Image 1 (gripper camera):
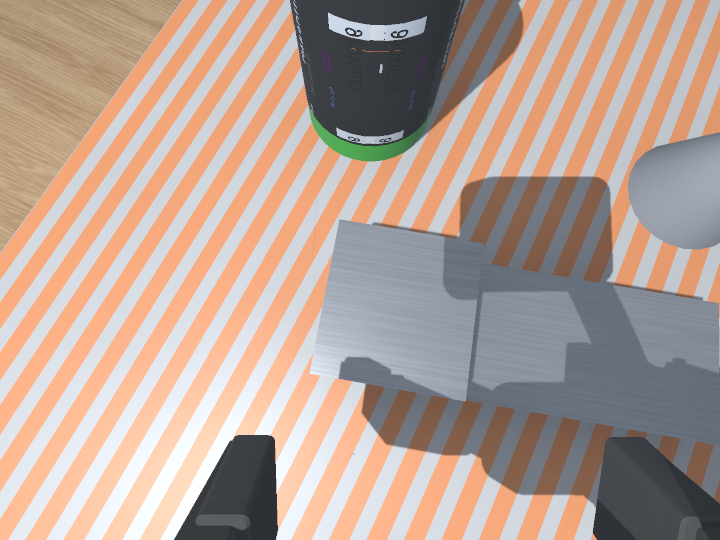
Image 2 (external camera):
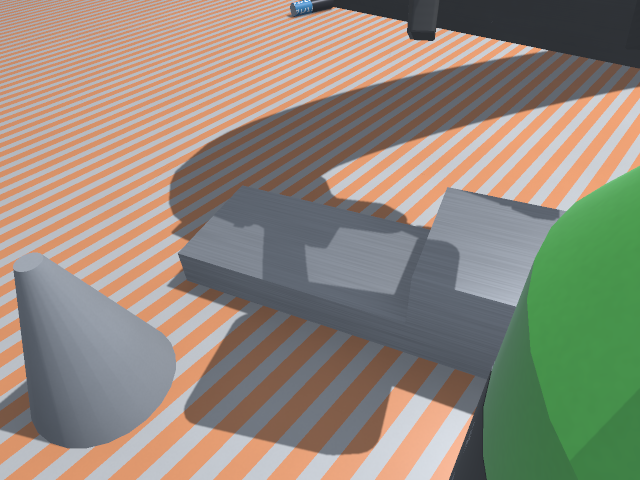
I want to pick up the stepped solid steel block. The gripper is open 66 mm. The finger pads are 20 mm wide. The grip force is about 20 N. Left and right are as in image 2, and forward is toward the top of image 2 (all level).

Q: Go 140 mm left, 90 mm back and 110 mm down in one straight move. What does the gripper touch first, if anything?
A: The stepped solid steel block
